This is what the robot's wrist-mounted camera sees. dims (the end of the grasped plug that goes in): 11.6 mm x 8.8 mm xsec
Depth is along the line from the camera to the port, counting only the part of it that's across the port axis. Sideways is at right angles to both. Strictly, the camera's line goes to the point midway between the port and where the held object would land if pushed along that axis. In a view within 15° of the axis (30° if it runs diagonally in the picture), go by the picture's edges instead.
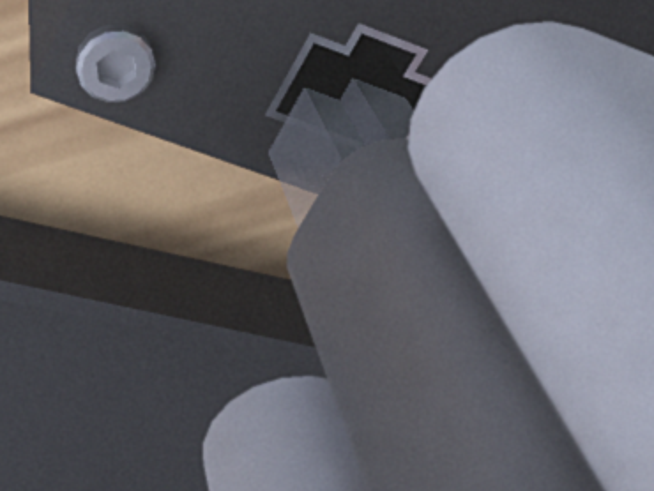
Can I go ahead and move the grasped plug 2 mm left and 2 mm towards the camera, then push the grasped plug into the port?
Not yet. That move goes the wrong way. Move the grasped plug 2 mm right and 2 mm towards the camera. Then push it straight in.
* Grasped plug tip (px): (345, 141)
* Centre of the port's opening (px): (355, 100)
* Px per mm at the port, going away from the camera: 10.0
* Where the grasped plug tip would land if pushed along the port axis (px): (339, 128)
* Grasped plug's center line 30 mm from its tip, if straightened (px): (463, 363)
